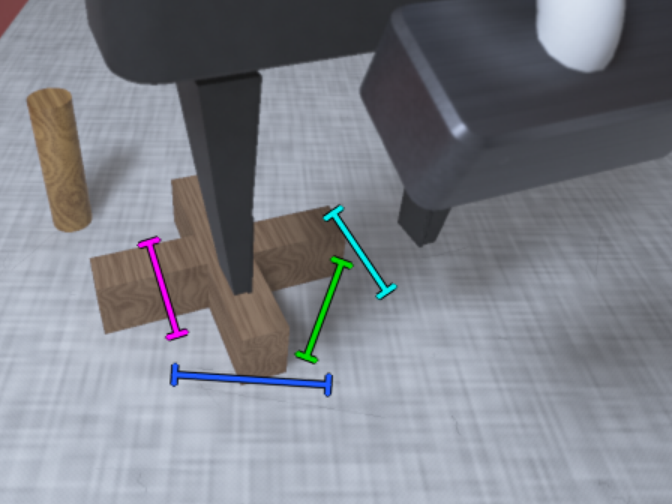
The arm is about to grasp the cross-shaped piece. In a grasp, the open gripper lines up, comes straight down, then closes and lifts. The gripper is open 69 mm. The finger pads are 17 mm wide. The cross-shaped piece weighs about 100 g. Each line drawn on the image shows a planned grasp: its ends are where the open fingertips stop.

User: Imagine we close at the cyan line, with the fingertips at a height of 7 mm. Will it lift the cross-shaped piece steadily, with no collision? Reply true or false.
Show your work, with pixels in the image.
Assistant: Open fingertips: (333, 213) and (386, 291)
Way in: clear.
Between the pads: nothing. They close 5 mm to the side of it.
Answer: false
